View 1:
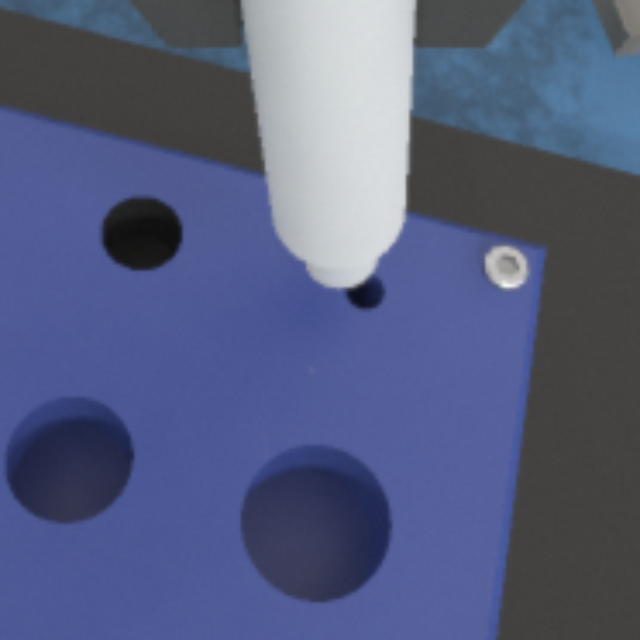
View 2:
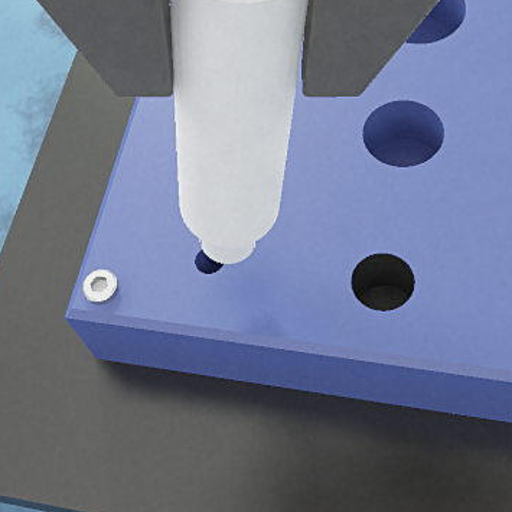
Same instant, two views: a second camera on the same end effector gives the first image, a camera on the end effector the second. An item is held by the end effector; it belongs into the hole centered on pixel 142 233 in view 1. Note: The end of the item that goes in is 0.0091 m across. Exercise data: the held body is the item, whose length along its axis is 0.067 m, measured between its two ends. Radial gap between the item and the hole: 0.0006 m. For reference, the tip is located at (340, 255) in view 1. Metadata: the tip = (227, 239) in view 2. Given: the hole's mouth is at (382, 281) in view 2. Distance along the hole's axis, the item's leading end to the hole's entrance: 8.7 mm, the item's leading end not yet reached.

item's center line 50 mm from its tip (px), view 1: (329, 13)
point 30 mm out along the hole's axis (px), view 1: (149, 119)
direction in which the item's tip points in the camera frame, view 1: [0.03, 0.53, 0.85]
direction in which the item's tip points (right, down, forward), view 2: [-0.03, 0.54, 0.84]
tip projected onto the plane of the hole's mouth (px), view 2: (236, 263)
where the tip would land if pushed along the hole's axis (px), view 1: (329, 281)
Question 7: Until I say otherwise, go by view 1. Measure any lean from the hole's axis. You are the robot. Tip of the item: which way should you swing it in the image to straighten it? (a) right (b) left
b
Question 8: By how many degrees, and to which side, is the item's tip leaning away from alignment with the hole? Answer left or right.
10.7 degrees, right
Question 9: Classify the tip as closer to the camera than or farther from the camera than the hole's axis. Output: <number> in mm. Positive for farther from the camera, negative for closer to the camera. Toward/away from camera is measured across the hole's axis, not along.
-0.8
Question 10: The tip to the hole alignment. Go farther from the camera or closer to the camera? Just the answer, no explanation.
farther
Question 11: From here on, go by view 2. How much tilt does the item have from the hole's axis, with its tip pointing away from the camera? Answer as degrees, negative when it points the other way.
3.5
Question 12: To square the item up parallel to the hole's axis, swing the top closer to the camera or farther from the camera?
farther
